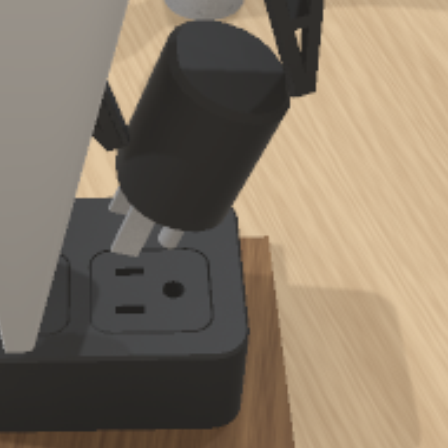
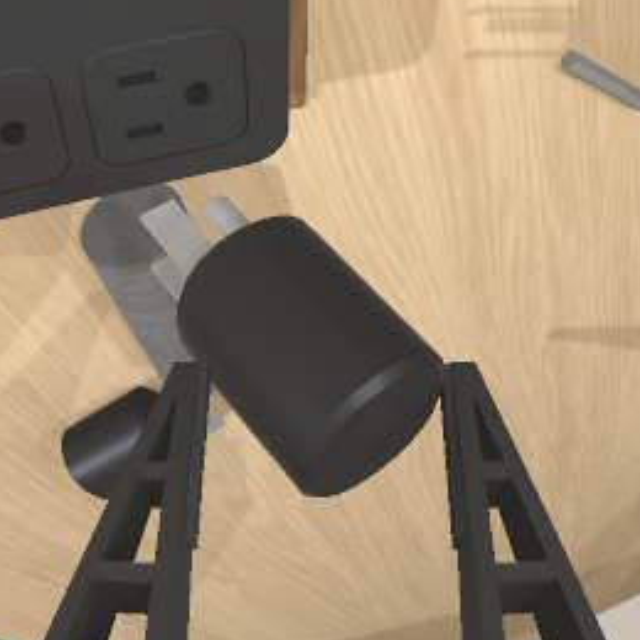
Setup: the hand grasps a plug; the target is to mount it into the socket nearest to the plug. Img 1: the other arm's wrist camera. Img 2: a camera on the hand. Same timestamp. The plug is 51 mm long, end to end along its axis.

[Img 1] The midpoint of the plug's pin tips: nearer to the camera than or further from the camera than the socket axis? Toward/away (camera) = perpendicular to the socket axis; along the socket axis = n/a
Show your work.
Img 1: tip at (143, 237), socket at (150, 290)
Img 2: tip at (186, 220), socket at (167, 100)
Let g be the gap along the axis, d the offset away from img 1's camera, and s the offset to the right in img 1
s ≈ -1.9 mm
In img 1 it looks 12.2 mm out along the axis: 0.67 g + 0.75 d = 12.2
In img 2 it looks 20.5 mm out along the axis: 0.63 g - 0.76 d + 0.13 s = 20.5
Solving: g = 25.3 mm, d = -6.3 mm
Final answer: nearer

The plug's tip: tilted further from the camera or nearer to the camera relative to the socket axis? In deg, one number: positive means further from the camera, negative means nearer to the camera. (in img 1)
-1

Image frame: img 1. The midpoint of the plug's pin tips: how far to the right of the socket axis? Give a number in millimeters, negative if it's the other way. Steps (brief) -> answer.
Tip at (143, 237), socket at (150, 290)
Gap along the axis ≈ 25.2 mm
Pushed straight in, it lands at (142, 308)
Its miss has a component of 7.6 px to the left
Scale that way ≈ 4.0 px/mm
Offset = 7.6 / 4.0 = 1.9 mm
Final answer: -1.9

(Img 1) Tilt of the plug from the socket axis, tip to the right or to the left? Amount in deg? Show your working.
Tip at (143, 237)
50 mm back along its center line: (229, 71)
If it were straight, that would be at (145, 60)
The difference has a component of 84.4 px to the right
At about 5.0 px/mm, that's 84.4 / 5.0 = 16.9 mm
Its back end leans asin(16.9 / 50) = 20° that way, so its tip points to the left
Final answer: left, 20°

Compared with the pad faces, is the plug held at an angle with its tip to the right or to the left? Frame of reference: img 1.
left
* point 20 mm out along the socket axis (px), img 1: (151, 233)
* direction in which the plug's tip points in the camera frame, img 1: [-0.33, 0.56, 0.76]
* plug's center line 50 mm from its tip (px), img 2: (372, 427)
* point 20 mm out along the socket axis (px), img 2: (189, 171)
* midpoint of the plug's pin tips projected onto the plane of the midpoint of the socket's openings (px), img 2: (159, 127)
